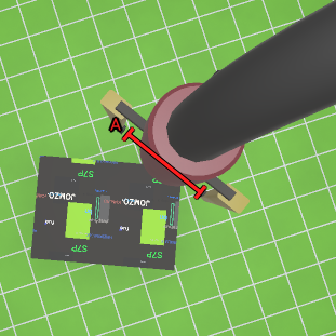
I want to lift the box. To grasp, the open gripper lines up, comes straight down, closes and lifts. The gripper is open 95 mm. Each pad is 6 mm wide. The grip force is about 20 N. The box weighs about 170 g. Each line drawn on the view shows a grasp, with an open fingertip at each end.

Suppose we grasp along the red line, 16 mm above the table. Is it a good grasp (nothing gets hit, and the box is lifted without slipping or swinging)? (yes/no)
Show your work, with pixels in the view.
Open fingertips: [128, 134] and [200, 192]
Way in: clear.
The fingers overlap it by 34 mm from their tips.
They meet a corner or a slope.
That's too steep for friction to hold.
Answer: no
